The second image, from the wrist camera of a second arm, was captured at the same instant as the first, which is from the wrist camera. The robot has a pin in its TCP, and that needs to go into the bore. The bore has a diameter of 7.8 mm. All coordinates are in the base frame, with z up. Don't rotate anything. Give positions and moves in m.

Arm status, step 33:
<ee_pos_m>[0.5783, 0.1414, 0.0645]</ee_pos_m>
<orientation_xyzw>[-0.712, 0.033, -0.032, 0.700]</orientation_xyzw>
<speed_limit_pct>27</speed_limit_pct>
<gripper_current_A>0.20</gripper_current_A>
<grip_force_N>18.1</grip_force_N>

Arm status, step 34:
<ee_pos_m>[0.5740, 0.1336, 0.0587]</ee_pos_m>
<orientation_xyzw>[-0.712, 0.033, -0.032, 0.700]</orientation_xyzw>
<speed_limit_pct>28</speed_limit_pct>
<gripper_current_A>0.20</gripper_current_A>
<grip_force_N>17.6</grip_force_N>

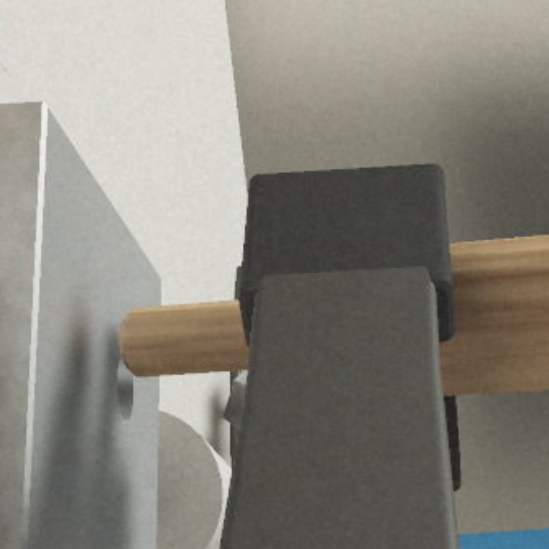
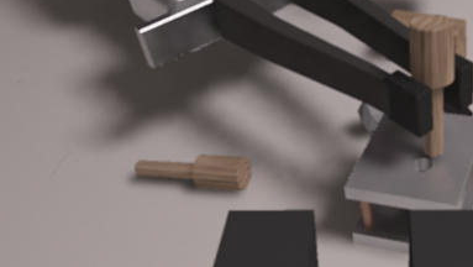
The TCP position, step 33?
[0.5783, 0.1414, 0.0645]
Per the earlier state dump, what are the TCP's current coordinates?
[0.5740, 0.1336, 0.0587]
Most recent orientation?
[-0.712, 0.033, -0.032, 0.700]
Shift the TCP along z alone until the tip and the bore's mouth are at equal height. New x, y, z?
[0.5740, 0.1336, 0.0570]
